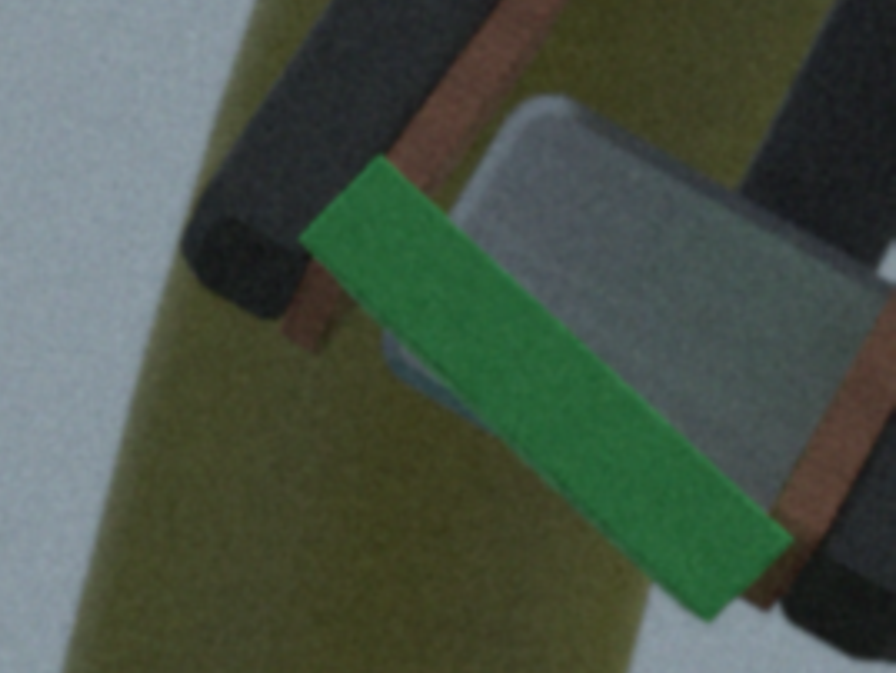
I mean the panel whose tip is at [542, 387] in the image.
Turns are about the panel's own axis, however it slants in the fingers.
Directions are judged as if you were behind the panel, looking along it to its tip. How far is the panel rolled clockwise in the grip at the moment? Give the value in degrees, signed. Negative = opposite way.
-14
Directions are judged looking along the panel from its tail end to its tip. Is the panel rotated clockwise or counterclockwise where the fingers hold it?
counterclockwise
